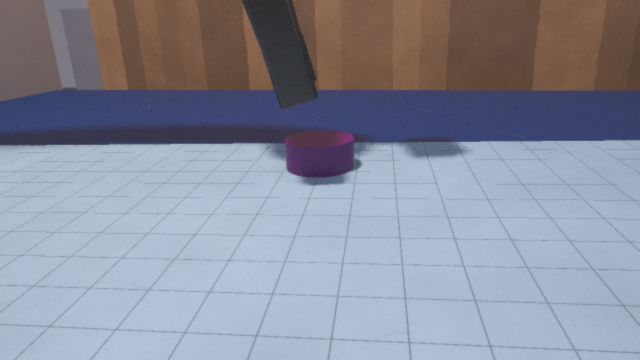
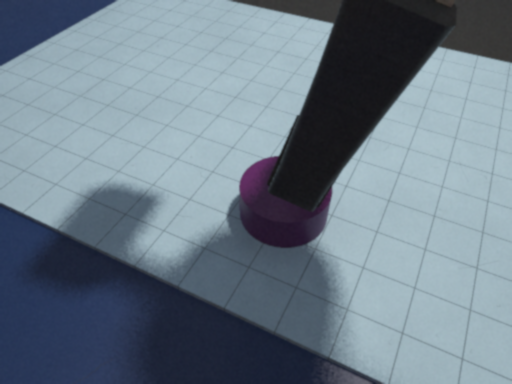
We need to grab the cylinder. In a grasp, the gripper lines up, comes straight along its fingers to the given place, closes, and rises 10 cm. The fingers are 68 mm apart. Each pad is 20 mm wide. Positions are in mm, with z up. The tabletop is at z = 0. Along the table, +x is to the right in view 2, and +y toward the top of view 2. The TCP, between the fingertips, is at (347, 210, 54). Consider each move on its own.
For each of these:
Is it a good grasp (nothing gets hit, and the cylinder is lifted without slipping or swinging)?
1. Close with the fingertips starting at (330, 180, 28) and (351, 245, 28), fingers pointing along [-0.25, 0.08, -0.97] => No
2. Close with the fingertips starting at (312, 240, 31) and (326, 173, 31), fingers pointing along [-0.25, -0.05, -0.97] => No
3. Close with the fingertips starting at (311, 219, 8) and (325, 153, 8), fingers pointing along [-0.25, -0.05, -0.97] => No
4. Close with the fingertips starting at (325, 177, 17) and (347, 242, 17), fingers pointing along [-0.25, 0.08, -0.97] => Yes
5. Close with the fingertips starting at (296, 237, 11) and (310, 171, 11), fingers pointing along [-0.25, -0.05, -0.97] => No
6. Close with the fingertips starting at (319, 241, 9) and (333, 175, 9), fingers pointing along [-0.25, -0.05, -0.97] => Yes
